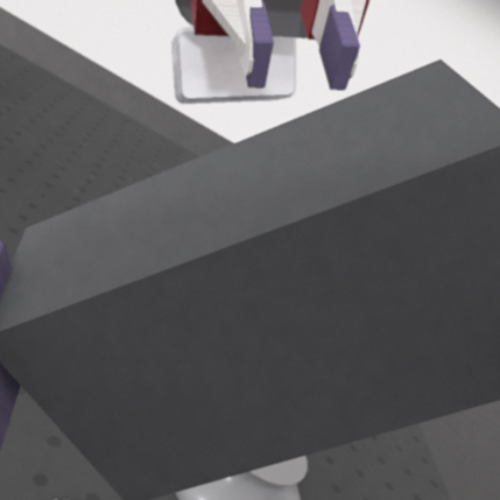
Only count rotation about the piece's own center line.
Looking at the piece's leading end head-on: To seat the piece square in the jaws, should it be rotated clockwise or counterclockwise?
counterclockwise
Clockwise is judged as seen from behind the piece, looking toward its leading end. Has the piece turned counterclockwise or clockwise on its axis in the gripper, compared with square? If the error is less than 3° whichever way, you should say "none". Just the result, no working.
counterclockwise
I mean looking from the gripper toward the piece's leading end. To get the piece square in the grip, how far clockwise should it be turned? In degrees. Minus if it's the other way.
20
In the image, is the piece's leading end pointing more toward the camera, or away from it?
away
